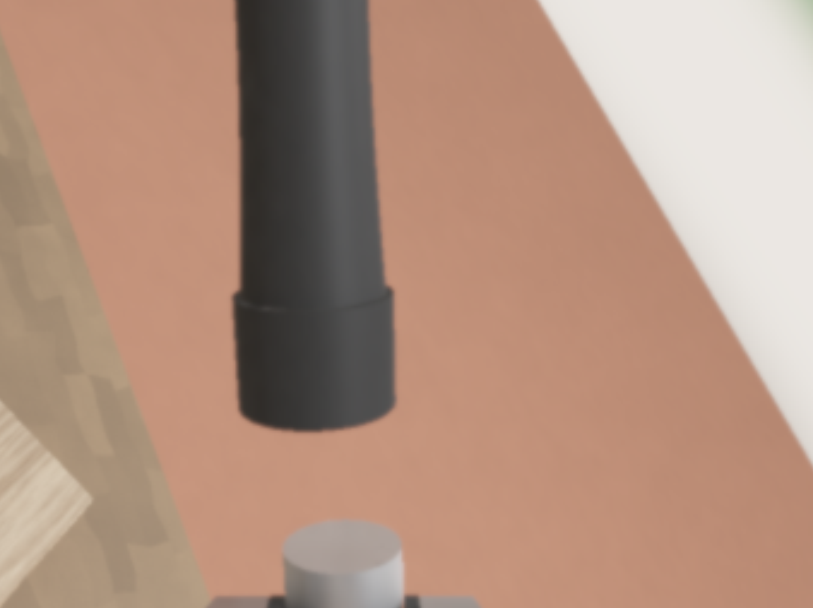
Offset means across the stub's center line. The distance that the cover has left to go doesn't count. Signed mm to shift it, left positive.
-2 mm

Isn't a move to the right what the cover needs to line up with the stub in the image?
Yes

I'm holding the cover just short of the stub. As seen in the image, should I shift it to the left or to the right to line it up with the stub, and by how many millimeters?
To the right, 2 mm

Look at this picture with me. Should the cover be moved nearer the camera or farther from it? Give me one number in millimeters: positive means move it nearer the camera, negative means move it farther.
+1 mm

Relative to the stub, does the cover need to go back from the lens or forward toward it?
Forward toward the lens, 1 mm.

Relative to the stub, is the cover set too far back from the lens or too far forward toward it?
Too far back from the lens, 1 mm.
